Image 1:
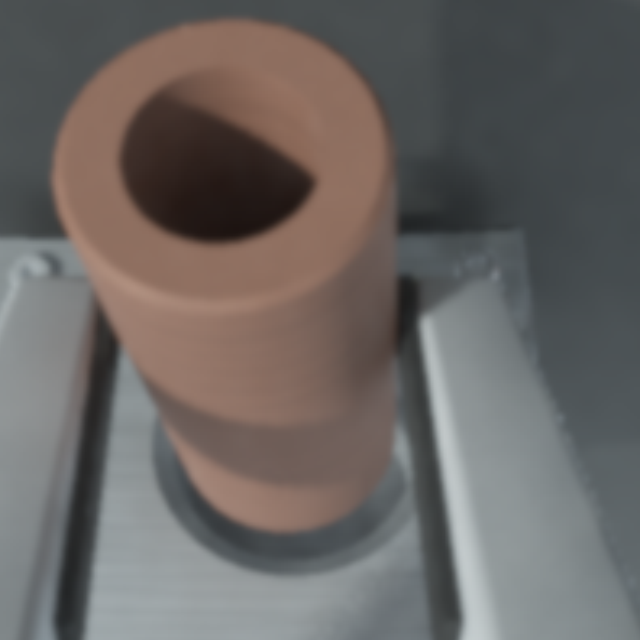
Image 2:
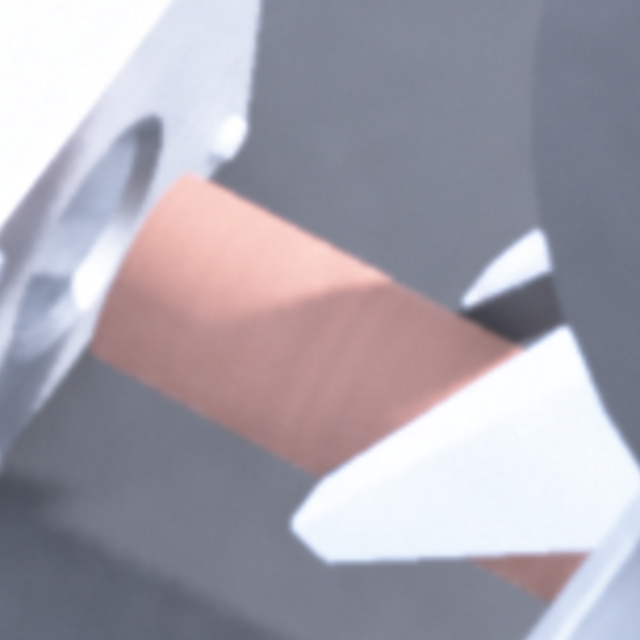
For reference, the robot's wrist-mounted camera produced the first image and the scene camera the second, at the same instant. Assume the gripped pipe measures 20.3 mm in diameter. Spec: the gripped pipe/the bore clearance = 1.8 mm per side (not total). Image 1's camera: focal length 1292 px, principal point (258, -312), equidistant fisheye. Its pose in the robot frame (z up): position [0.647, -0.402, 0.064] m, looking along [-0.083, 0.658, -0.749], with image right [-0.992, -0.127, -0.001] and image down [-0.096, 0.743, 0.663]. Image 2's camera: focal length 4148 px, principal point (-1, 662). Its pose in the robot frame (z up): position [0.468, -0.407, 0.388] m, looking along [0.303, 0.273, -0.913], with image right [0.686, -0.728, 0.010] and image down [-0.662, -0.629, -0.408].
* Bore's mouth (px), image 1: (293, 443)
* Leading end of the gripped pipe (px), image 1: (288, 430)
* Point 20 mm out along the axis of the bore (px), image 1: (287, 384)
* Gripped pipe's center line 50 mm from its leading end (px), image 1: (231, 195)
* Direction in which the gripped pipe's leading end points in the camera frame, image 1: [0.09, 0.76, 0.64]
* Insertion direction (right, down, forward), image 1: [0.05, 0.75, 0.66]
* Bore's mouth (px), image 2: (88, 239)
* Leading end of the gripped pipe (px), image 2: (142, 264)
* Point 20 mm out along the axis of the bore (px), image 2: (259, 337)
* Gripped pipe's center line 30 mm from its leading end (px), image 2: (407, 407)
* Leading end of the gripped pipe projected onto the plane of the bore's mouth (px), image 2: (90, 234)
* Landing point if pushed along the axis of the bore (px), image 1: (289, 446)

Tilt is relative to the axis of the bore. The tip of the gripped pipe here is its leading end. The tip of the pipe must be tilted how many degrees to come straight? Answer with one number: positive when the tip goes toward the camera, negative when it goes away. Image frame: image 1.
-2°

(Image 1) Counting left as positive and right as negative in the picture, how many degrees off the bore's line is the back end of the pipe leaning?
2°

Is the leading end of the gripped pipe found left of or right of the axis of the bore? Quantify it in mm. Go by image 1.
Left, 0.4 mm
